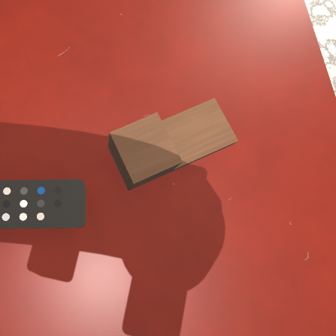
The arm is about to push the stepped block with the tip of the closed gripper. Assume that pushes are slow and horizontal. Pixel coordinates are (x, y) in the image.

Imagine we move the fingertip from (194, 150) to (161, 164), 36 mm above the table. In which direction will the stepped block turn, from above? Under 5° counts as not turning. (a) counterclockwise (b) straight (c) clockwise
c
